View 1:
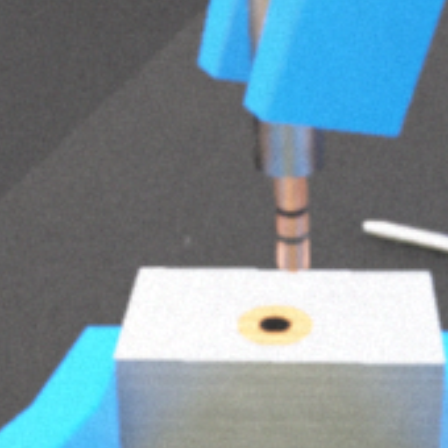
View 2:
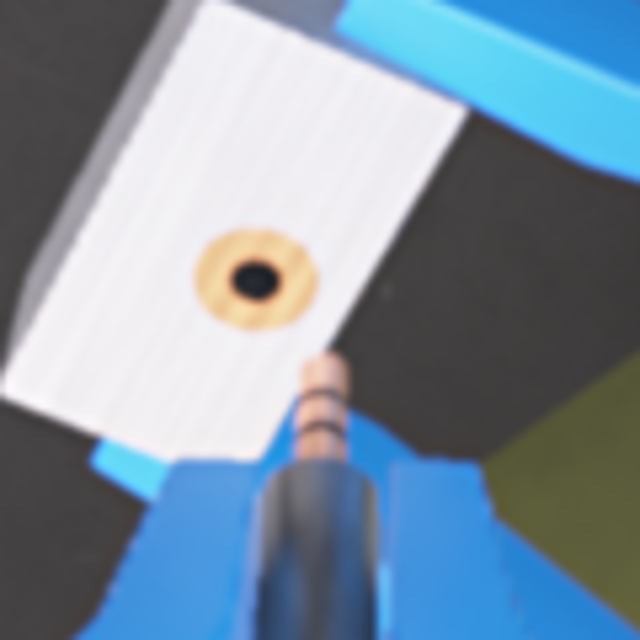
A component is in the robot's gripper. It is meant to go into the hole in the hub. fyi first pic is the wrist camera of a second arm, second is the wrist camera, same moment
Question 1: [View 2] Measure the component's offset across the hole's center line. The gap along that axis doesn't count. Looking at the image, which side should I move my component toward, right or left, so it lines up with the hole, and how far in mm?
Left, 5.5 mm
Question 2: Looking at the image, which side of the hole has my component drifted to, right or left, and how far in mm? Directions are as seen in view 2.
Right, 5.5 mm
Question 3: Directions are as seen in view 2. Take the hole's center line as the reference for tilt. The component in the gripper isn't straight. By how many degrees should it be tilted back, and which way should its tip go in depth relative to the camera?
3°, tip away from the camera
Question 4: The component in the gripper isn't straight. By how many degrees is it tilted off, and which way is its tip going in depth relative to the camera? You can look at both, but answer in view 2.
3°, tip toward the camera
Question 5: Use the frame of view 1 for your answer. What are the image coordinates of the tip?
(293, 268)
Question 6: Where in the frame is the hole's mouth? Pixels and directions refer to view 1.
(274, 324)
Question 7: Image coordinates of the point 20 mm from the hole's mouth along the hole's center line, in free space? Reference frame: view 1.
(274, 179)
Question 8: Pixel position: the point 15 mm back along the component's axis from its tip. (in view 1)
(289, 153)
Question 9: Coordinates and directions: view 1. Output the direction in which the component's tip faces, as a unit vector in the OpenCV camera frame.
[0.03, 0.92, 0.39]
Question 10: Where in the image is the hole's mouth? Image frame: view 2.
(255, 280)
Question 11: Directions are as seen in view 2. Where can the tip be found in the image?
(323, 367)
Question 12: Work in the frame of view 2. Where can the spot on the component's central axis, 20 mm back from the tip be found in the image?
(317, 567)
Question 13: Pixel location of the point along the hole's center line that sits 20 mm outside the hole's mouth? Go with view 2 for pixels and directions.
(238, 447)
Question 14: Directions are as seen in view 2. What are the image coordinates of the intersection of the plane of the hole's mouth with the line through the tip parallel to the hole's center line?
(328, 281)
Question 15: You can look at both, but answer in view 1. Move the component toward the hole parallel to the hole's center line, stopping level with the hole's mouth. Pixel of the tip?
(293, 347)
